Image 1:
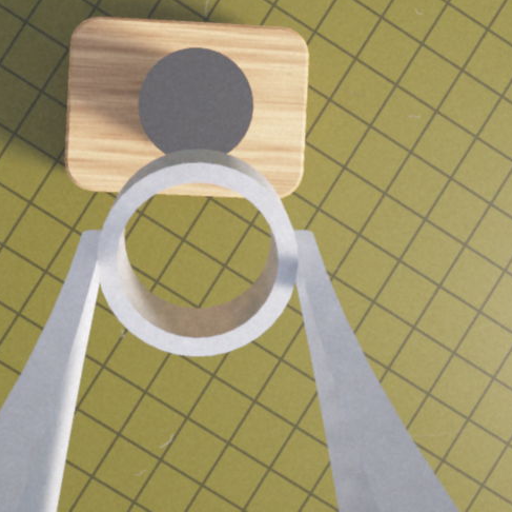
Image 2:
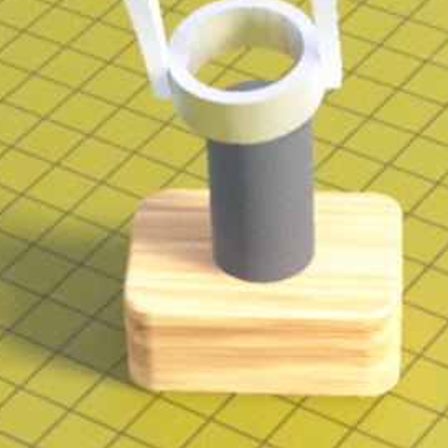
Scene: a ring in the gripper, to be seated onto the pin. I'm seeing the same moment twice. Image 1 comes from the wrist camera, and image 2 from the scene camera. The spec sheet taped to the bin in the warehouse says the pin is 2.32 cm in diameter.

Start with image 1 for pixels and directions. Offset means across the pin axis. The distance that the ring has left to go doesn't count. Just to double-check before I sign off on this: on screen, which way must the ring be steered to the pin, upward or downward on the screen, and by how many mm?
Upward, 23.2 mm
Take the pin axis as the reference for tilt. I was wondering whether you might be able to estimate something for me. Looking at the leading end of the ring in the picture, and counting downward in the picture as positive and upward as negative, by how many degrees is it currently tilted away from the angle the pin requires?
-8.7°
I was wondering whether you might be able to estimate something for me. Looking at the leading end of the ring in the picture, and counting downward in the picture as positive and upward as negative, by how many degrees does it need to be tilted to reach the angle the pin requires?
+8.7°
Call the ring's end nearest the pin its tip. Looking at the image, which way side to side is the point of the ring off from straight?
Right
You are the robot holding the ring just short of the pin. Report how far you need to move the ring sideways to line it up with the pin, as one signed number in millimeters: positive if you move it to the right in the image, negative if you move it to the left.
+0.9 mm
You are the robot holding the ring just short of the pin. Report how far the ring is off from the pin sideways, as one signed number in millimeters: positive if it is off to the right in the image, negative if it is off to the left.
-0.9 mm
